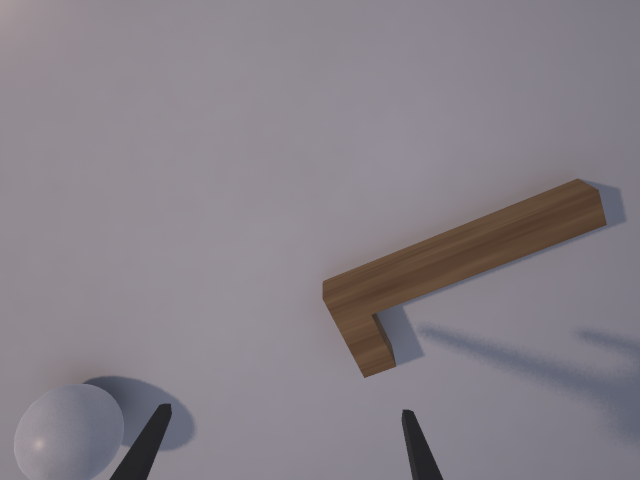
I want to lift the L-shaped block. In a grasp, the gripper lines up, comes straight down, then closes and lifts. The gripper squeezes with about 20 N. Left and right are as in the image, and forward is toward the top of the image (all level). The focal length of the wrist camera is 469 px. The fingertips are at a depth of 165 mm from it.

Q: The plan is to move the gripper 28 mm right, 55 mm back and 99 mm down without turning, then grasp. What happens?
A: A finger catches its edge, and pushes it aside.
